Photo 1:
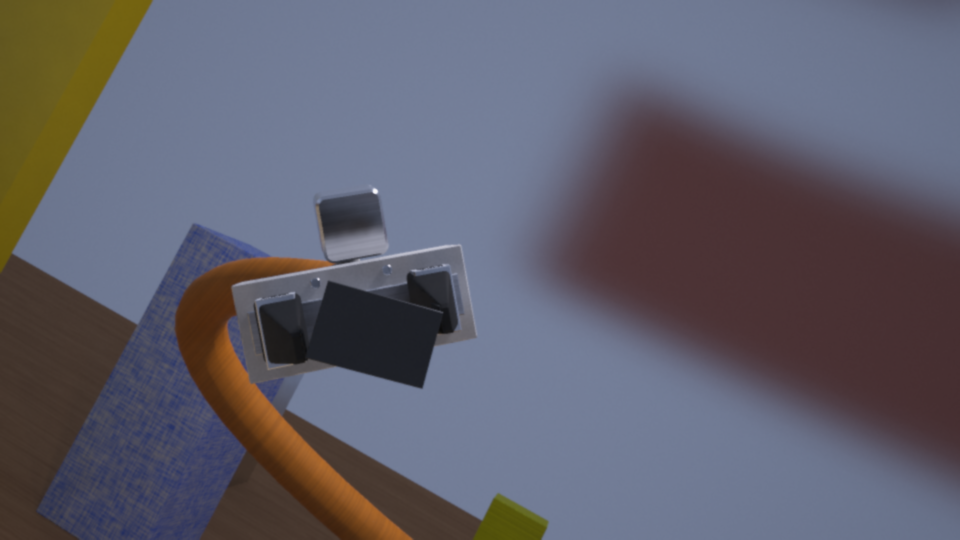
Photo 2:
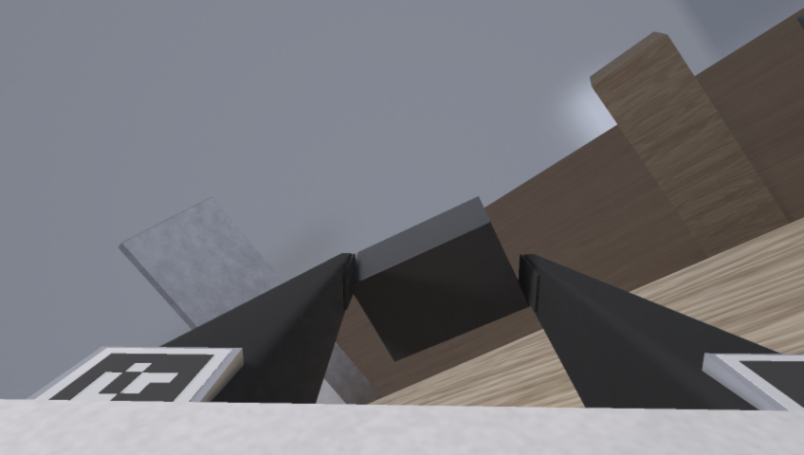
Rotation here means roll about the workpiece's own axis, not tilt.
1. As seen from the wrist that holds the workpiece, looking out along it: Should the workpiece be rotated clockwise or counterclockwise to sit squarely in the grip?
Clockwise
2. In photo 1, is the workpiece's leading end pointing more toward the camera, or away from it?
Toward
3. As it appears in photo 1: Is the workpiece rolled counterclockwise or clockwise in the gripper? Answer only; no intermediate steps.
Clockwise
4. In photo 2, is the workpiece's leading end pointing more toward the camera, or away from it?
Away
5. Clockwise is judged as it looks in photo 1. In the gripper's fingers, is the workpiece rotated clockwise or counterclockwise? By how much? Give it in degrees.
27° clockwise
